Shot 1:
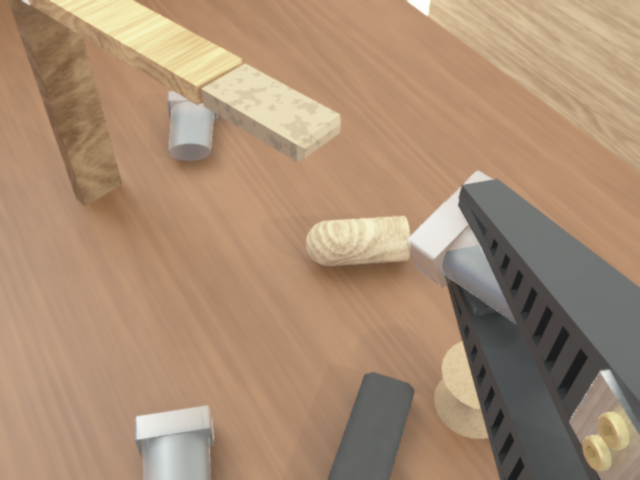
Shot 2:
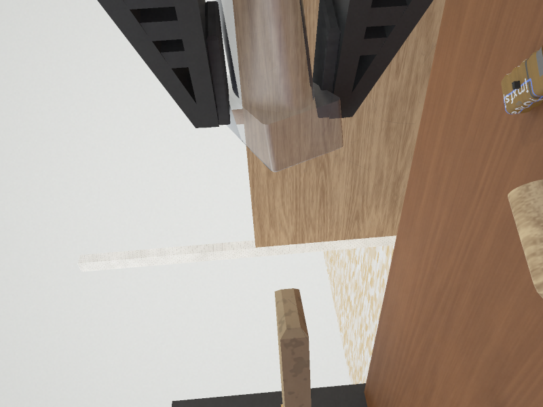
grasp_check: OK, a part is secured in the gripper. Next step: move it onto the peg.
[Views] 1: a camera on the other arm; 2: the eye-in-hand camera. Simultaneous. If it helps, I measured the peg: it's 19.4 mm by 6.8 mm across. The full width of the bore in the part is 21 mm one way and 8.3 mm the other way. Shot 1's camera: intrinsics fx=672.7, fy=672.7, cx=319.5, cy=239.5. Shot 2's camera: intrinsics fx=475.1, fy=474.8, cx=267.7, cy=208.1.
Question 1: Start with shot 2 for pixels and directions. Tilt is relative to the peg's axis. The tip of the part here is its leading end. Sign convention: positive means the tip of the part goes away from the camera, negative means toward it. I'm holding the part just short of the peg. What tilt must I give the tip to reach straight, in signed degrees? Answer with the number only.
-10.3
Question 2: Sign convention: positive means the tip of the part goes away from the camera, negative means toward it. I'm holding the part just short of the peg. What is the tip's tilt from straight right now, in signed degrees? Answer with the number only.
10.3
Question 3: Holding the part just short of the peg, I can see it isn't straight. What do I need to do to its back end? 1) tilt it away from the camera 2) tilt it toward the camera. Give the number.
1
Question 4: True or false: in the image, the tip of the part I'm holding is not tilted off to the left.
True
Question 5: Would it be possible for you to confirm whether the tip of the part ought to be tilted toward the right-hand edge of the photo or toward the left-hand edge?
It ought to be tilted toward the left-hand edge.
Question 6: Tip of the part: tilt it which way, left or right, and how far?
5.0° to the left
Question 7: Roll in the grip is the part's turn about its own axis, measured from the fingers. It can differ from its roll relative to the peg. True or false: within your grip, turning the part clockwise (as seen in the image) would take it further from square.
False
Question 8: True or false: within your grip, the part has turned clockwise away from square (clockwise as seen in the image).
False
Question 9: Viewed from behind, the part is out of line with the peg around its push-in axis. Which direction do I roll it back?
Clockwise
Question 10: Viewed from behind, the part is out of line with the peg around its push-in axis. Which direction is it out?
Counterclockwise
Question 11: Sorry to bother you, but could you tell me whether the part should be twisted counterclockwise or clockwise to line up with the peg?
Clockwise
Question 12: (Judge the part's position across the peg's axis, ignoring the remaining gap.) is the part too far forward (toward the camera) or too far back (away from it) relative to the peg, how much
too far forward, 3.7 mm
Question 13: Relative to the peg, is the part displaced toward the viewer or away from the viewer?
Toward the viewer
